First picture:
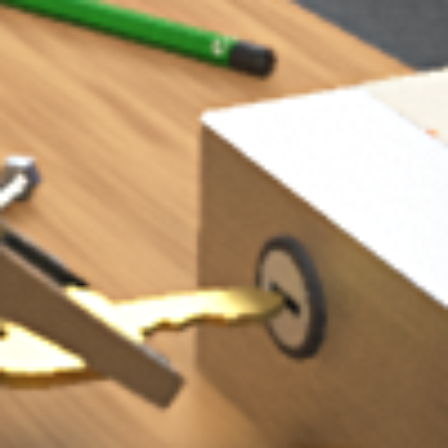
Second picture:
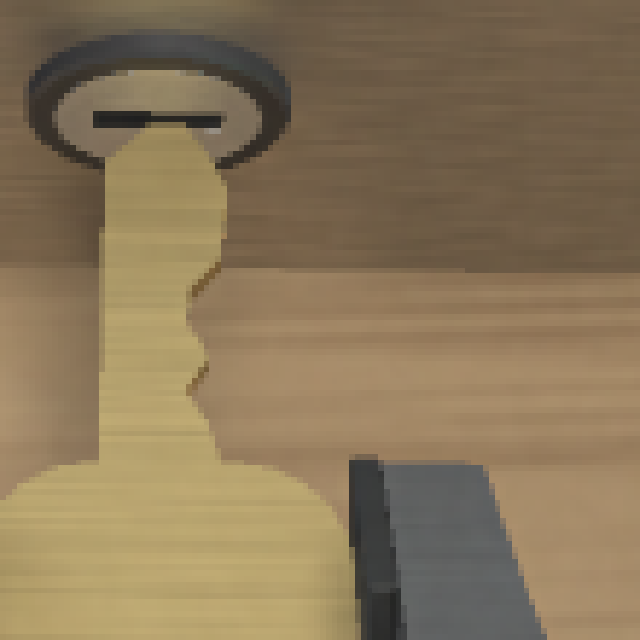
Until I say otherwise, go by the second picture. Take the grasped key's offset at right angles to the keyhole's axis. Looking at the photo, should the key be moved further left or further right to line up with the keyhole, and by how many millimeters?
Further left, 1 mm

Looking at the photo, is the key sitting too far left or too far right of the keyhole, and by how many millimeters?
Too far right, 1 mm

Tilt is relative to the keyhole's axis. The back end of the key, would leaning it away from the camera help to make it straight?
Yes

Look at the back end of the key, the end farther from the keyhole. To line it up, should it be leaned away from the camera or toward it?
Away
